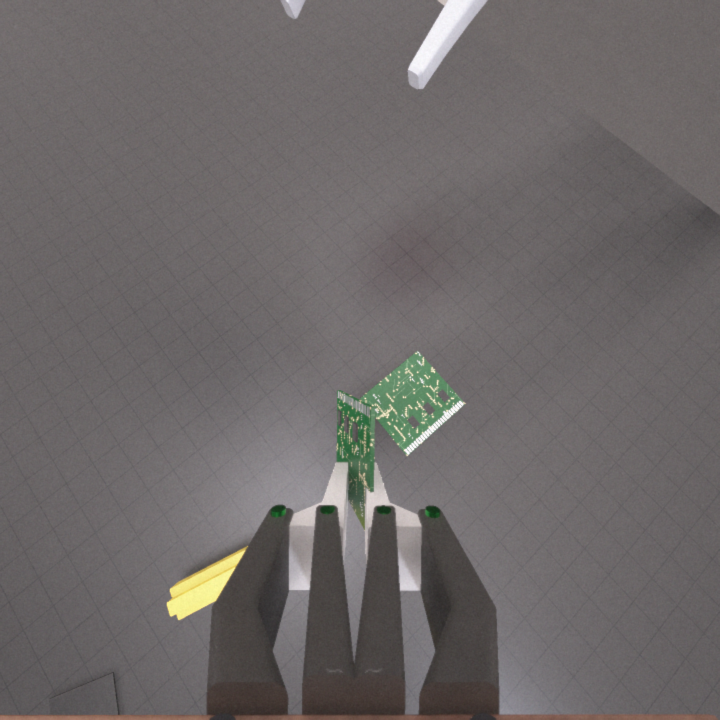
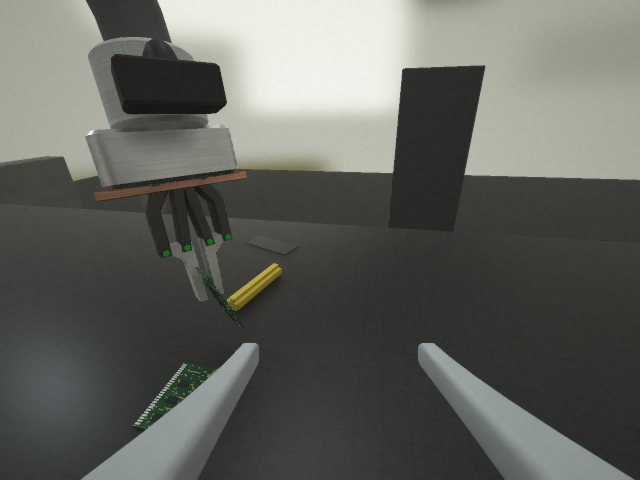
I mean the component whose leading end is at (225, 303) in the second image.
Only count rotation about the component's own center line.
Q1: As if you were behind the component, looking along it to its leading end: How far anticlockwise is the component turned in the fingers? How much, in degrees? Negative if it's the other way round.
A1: -17

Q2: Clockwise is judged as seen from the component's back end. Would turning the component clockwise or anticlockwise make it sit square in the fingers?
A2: anticlockwise
